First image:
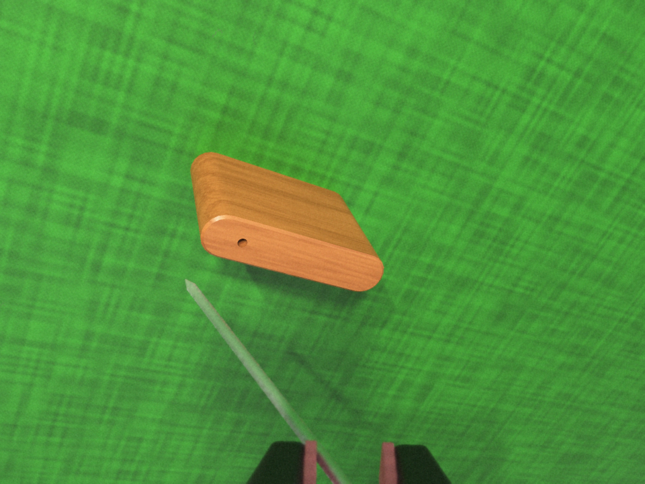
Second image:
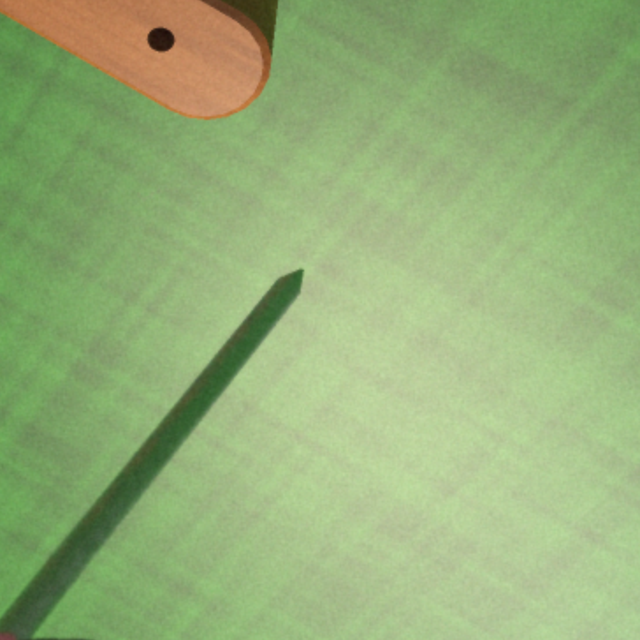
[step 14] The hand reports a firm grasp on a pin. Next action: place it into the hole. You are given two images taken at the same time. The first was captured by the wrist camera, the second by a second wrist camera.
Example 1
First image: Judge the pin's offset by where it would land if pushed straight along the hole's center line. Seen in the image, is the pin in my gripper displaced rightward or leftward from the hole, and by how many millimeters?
Leftward, 16.9 mm

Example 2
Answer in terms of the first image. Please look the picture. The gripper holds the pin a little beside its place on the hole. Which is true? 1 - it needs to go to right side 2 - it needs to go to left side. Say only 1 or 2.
1

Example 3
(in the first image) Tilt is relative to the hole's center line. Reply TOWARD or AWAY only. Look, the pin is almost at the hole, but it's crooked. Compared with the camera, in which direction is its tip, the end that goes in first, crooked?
TOWARD

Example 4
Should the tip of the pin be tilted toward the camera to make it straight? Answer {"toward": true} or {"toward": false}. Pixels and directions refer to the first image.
{"toward": false}

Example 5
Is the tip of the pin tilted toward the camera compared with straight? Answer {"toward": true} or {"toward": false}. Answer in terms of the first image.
{"toward": true}

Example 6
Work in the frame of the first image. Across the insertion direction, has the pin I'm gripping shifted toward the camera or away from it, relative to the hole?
It has shifted toward the camera.

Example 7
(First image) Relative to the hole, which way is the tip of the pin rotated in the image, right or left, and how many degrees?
Left, 19 degrees

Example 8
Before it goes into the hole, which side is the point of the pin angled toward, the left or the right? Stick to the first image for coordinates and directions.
It's angled toward the left.

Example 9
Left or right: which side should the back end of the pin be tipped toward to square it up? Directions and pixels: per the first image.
Left
